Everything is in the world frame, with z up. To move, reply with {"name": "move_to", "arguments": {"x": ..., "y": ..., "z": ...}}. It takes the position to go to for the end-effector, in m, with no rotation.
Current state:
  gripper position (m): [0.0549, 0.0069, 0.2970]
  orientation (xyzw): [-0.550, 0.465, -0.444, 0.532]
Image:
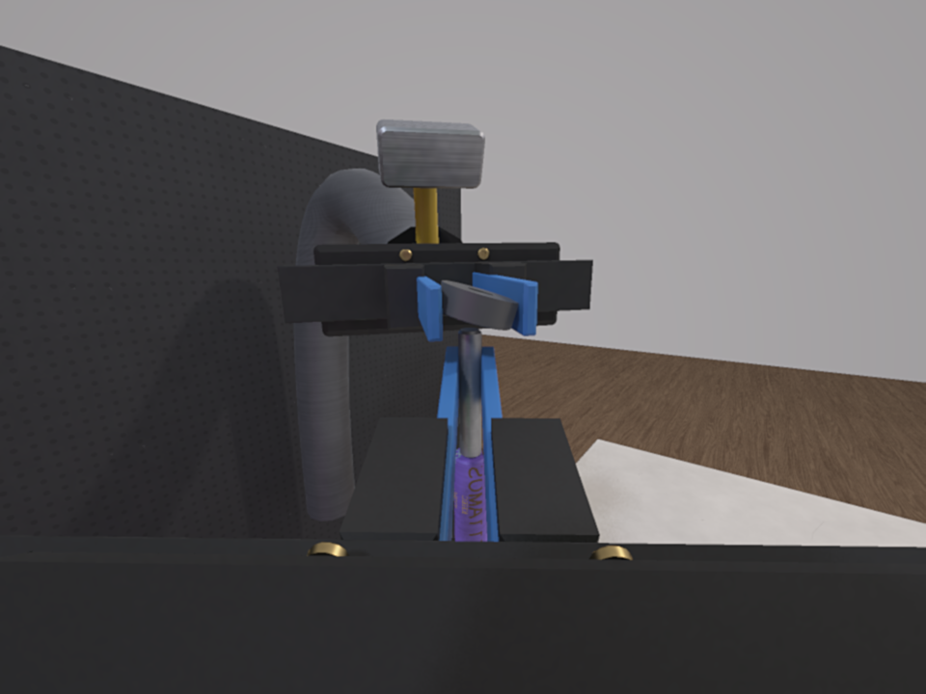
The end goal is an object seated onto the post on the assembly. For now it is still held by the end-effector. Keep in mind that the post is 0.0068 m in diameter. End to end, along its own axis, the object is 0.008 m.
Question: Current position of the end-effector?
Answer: [0.0549, 0.0069, 0.2970]
